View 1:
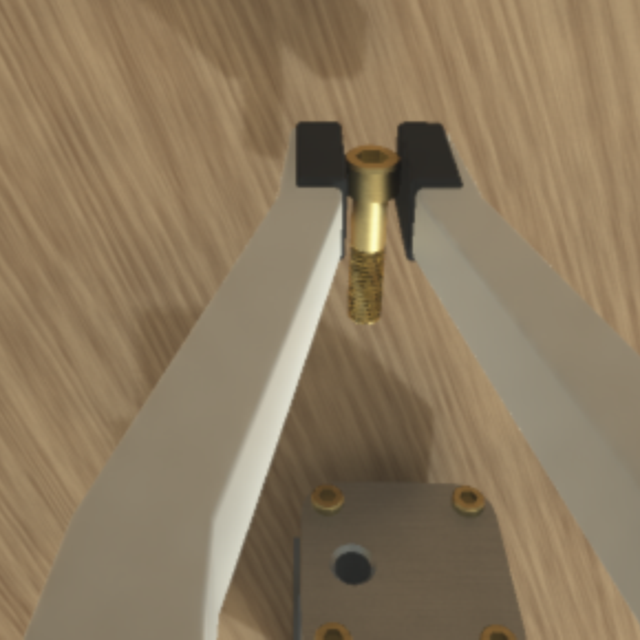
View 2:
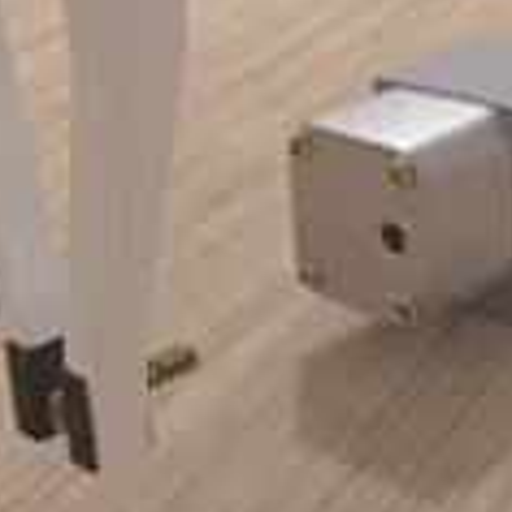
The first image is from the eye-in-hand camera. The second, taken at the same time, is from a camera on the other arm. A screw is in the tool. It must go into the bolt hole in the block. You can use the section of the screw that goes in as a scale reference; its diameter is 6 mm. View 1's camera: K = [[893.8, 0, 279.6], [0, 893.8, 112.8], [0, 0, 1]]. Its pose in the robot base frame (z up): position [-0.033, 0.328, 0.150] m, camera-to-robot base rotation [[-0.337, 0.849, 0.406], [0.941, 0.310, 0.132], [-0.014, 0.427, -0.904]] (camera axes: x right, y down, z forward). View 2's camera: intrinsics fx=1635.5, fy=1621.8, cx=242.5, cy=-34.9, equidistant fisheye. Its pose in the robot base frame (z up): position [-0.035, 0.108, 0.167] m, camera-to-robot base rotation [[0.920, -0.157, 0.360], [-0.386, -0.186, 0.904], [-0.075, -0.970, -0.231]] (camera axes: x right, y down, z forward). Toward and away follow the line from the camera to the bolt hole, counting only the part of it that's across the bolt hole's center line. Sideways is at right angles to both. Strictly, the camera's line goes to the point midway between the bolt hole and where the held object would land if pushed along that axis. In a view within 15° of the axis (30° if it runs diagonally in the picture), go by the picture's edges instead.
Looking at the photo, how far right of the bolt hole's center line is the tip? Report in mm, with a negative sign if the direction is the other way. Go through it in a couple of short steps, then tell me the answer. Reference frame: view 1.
Tip at (364, 314), bolt hole at (352, 564)
Gap along the axis ≈ 56.0 mm
Pushed straight in, it lands at (352, 541)
Its miss has a component of 2.0 px left
Scale that way ≈ 5.13 px/mm
Offset = 2.0 / 5.13 = 0.4 mm
=> -0.4
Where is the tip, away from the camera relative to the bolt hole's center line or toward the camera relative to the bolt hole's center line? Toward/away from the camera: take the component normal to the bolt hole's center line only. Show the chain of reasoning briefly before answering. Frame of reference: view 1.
View 1: tip at (364, 314), bolt hole at (352, 564)
View 2: tip at (190, 356), bolt hole at (390, 240)
Let g be the gap along the axis, d the offset away from view 1's camera, and s the offset to the right in view 1
s ≈ -0.4 mm
In view 1 it looks 38.5 mm out along the axis: 0.62 g + 0.79 d = 38.5
In view 2 it looks 4.2 mm across the axis (down is positive): 0.79 d - 0.62 s = 4.2
Solving: g = 55.7 mm, d = 5.0 mm
=> Away
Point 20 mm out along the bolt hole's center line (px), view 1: (356, 489)
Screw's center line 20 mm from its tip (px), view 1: (369, 215)
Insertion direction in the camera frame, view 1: [0.00, 0.90, 0.43]
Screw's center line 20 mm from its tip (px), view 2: (108, 394)
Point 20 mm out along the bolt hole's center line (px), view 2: (323, 271)
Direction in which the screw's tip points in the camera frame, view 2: [0.74, -0.21, 0.64]
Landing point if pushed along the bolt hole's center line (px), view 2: (391, 262)
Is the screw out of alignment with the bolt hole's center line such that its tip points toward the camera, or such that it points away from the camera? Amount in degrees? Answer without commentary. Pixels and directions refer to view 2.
0 degrees
